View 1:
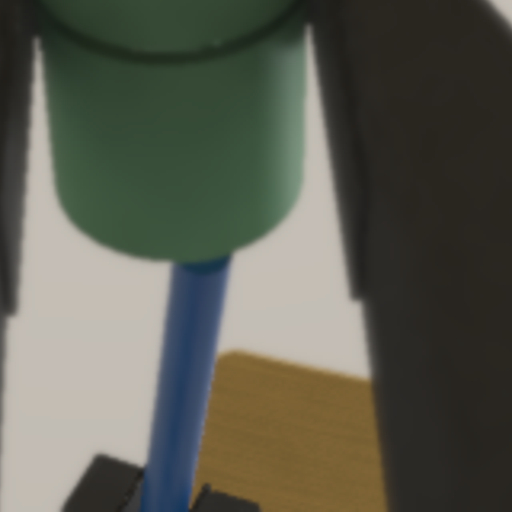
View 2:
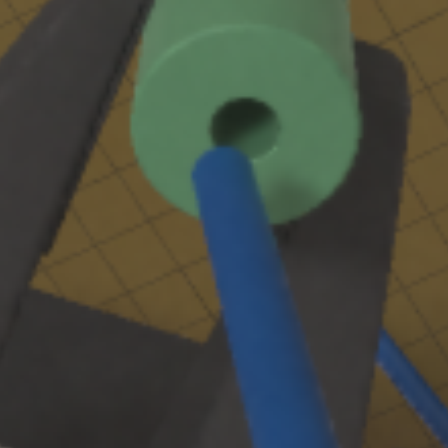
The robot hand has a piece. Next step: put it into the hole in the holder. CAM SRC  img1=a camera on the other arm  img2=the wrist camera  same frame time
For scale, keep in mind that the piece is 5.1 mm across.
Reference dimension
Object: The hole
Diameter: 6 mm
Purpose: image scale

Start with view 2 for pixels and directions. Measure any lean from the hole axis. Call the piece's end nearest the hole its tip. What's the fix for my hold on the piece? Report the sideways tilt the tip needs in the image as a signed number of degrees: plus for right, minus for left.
7.0°
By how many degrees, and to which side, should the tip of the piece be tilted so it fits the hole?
7.0° to the right
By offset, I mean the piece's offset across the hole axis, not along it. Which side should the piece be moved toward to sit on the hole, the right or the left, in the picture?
right
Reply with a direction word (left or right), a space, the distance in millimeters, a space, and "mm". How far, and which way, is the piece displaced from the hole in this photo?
left 2 mm
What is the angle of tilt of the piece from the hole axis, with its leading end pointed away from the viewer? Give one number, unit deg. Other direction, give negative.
4.1
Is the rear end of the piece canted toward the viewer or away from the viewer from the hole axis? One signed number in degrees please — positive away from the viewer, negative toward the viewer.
-4.1
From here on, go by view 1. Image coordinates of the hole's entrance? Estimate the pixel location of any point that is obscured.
[178, 175]
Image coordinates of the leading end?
[203, 251]
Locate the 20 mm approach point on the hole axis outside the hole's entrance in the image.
[184, 326]
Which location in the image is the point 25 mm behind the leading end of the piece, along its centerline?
[182, 394]
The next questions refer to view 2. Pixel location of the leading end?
[222, 175]
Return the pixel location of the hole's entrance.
[245, 130]
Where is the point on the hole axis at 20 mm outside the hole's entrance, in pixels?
[242, 243]
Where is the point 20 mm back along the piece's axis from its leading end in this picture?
[251, 282]
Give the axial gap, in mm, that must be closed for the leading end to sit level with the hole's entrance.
9 mm
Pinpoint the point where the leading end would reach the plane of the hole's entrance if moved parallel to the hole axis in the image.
[224, 126]
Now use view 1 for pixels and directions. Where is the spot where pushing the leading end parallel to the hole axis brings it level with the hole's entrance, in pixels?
[201, 177]
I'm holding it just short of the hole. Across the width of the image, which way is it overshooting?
To the right.
